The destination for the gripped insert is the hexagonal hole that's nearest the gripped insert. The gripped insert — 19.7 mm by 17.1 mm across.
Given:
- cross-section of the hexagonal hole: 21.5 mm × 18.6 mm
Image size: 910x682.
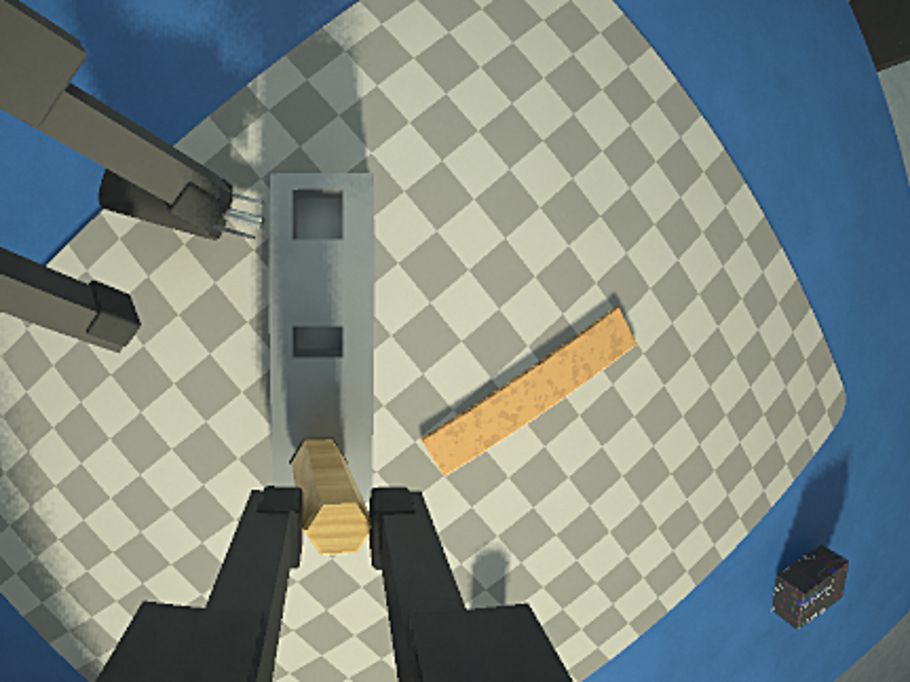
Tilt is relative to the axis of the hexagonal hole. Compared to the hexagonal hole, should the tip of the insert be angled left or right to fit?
Right.
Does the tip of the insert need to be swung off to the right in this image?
Yes.
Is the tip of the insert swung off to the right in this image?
No.
